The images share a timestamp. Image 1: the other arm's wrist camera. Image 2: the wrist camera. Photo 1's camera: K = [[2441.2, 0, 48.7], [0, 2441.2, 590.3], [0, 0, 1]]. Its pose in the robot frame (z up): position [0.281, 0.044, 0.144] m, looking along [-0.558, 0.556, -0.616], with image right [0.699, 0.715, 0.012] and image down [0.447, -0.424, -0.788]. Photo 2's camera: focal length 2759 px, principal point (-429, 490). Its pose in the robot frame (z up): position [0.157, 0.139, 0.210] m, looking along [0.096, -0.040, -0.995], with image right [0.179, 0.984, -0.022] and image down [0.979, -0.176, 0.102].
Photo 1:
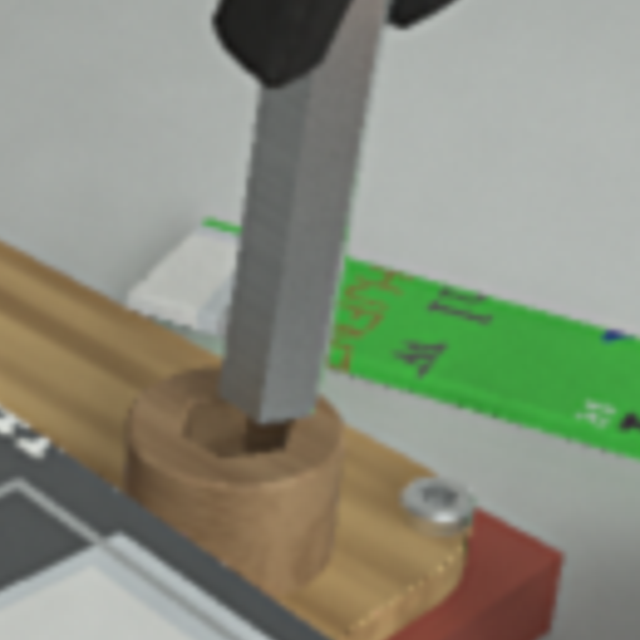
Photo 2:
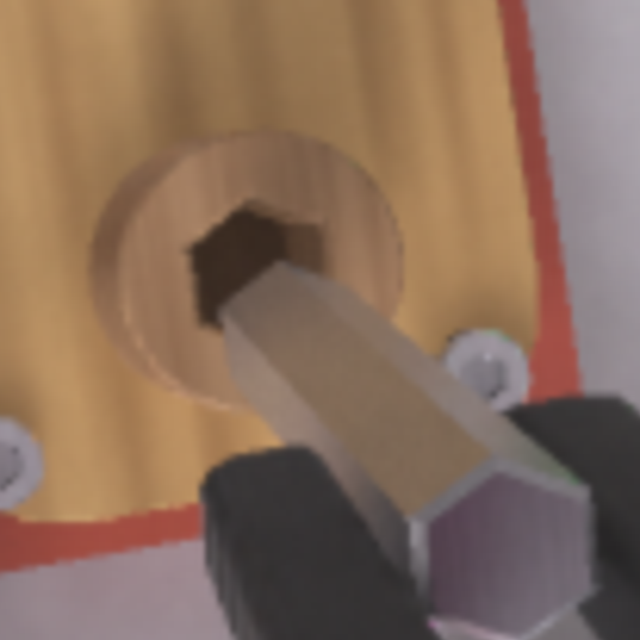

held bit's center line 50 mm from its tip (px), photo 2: (477, 526)
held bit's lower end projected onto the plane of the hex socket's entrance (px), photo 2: (268, 326)

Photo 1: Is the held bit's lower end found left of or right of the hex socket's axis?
right
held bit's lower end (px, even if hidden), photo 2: (286, 330)
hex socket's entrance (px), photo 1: (235, 423)
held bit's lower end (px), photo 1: (270, 392)
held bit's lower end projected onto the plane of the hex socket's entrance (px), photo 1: (266, 441)
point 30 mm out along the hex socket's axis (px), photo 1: (258, 107)

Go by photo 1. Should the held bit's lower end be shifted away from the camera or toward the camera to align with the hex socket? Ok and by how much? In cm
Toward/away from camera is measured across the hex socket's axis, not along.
away, 0.24 cm
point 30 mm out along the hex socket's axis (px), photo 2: (384, 284)
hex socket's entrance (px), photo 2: (262, 272)
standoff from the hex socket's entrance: 0.50 cm

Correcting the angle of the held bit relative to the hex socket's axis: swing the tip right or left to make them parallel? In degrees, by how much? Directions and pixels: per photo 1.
right, 3°

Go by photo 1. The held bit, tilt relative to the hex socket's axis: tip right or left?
left
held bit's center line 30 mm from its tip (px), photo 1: (316, 95)

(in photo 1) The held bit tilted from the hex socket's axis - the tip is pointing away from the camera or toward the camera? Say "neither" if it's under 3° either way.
away

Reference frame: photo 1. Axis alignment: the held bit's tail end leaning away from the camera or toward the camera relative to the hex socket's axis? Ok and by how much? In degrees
toward, 8°
